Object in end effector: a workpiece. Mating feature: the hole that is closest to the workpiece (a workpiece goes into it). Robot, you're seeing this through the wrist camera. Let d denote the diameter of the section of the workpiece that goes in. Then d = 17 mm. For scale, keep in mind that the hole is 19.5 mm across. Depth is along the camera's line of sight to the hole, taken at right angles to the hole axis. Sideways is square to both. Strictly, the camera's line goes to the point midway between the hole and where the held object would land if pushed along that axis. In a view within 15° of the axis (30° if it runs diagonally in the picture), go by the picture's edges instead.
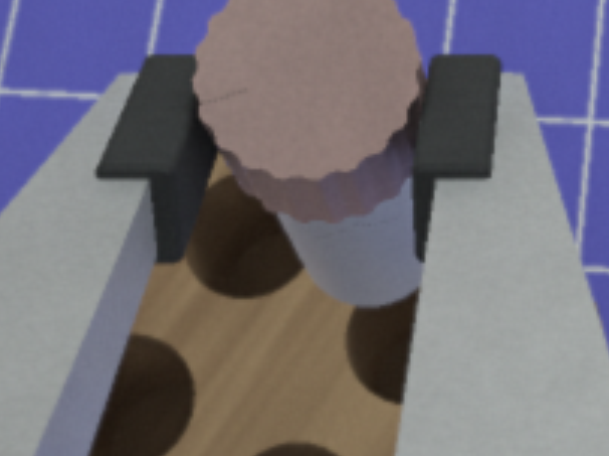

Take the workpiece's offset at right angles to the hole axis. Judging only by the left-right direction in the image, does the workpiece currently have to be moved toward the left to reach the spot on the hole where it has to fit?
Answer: Yes

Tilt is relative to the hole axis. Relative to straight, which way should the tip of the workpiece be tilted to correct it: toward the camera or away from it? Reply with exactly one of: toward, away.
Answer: toward

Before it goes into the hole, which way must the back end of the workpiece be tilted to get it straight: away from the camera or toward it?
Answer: The back end must be tilted 5.9° away from the camera.

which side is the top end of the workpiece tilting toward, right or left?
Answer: right
